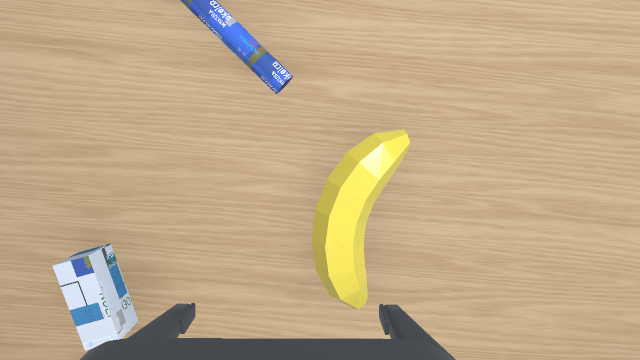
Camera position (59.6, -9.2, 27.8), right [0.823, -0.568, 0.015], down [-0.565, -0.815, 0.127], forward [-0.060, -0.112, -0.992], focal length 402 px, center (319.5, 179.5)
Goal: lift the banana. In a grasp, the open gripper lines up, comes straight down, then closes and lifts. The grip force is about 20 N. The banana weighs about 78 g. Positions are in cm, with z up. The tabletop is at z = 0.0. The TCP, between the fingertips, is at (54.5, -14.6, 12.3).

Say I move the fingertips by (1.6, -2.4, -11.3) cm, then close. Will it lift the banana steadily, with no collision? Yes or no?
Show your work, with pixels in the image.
Open fingertips: (283, 250) and (391, 250)
Their height above the table: 1.0 cm
Way in: clear.
The fingers overlap it by 2.0 cm from their tips.
Width at the pads: 3.4 cm
Once gripped, the pads press on it about 5° from head-on.
Weight: about 78 g
Center of mass: (351, 217), 2.6 cm horizontally from the middle of where it's gripped
The pads can hold that.
Answer: Yes

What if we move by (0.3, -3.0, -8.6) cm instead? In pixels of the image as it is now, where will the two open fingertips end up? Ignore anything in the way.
(269, 282) and (387, 283)

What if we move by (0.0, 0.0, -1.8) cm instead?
(207, 291) and (372, 292)
